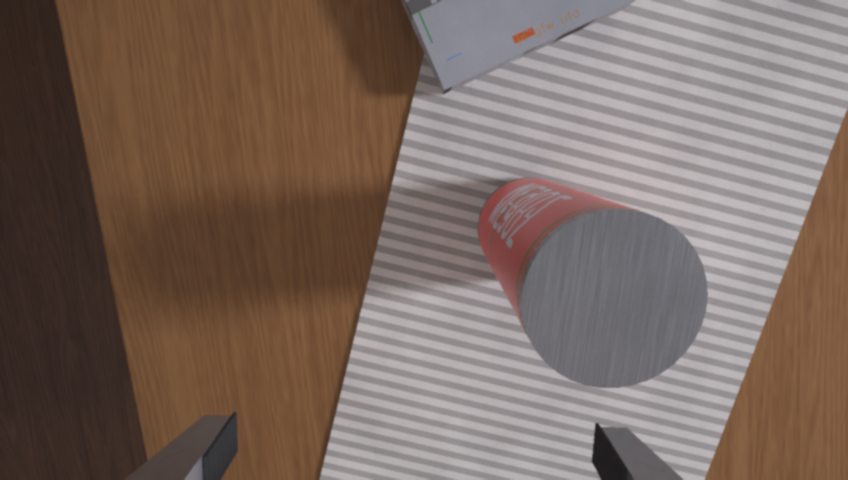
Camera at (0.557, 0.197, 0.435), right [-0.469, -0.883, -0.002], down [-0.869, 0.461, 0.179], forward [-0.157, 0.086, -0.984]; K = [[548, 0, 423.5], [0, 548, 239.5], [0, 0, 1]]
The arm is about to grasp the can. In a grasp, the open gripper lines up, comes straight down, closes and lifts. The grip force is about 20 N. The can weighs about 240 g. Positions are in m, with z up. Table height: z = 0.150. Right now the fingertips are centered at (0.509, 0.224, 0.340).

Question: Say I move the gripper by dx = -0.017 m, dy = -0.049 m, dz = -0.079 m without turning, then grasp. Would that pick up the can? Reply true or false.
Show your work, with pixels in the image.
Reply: Open fingertips: (473, 284) and (678, 291)
Their height above the table: 0.111 m
Way in: clear.
The fingers overlap it by 0.023 m from their tips.
Width at the pads: 0.053 m
Once gripped, the pads press on it head-on.
Weight: about 240 g
Center of mass: (558, 253), 0.003 m horizontally from the middle of where it's gripped
The pads can hold that.
Answer: true

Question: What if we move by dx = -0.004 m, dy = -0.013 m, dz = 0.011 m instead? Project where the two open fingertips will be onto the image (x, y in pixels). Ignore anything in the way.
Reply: (294, 447) and (692, 459)

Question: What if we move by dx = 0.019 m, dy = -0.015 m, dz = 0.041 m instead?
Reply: (139, 421) and (761, 439)

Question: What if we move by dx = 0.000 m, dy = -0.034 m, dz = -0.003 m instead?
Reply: (396, 345) and (750, 356)
